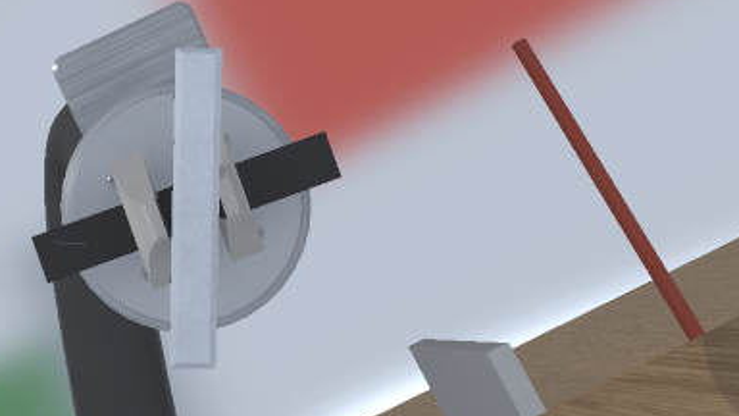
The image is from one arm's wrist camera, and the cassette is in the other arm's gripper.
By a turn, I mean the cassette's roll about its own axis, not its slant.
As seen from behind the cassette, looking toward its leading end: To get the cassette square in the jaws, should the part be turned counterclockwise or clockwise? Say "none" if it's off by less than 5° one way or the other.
Clockwise
